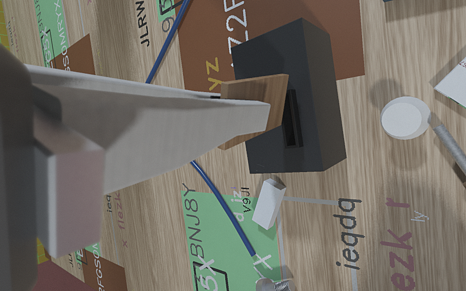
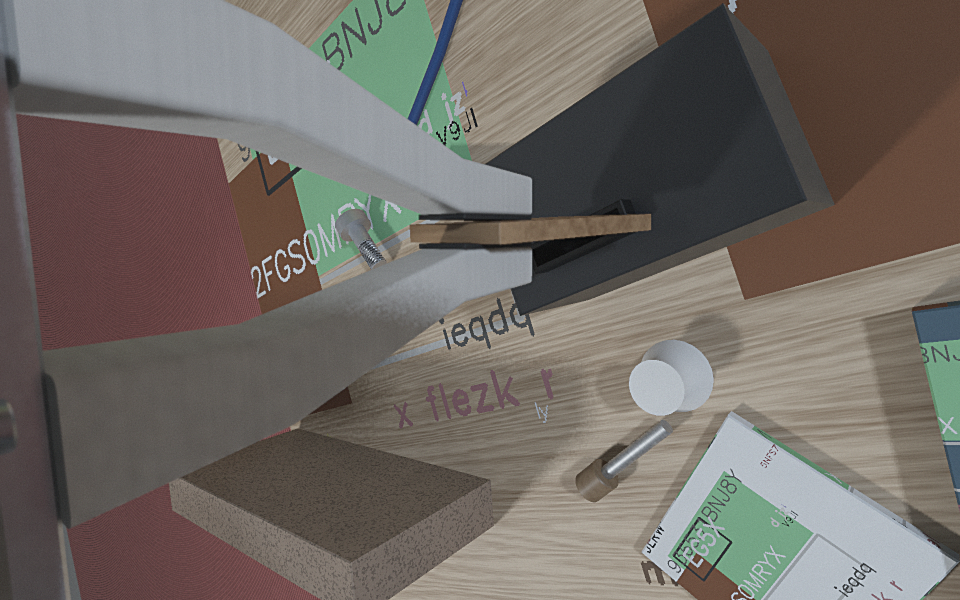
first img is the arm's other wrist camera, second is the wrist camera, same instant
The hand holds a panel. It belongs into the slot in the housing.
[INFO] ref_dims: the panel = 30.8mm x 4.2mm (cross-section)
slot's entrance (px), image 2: (574, 239)
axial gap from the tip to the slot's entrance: 4 mm
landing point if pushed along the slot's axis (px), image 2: (608, 222)
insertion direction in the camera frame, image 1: [0.62, -0.13, 0.78]

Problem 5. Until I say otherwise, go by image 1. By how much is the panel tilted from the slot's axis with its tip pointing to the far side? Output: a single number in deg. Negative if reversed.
0

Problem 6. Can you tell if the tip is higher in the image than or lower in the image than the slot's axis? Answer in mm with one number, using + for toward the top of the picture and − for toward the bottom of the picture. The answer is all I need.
12

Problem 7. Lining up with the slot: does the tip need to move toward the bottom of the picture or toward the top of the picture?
down
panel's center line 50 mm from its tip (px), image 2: (473, 231)
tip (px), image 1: (281, 100)

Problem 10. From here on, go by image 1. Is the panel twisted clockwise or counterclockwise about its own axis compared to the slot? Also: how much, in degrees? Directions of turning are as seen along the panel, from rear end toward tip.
clockwise, 23 degrees
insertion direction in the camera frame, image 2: [0.63, -0.11, 0.77]
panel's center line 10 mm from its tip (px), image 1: (273, 102)
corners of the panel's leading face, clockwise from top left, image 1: (282, 73), (289, 74), (281, 124), (275, 123)
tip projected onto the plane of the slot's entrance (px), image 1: (284, 100)
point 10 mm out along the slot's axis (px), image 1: (280, 120)
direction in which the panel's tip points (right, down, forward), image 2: [0.74, -0.14, 0.66]
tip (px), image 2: (602, 222)
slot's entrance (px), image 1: (287, 119)
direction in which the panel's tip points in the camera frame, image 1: [0.60, -0.27, 0.75]

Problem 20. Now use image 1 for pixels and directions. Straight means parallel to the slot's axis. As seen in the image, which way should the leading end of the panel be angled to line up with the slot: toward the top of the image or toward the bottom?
bottom

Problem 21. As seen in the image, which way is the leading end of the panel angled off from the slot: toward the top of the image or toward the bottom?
top

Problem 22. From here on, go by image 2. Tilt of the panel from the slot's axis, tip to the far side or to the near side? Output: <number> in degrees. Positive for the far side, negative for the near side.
-8
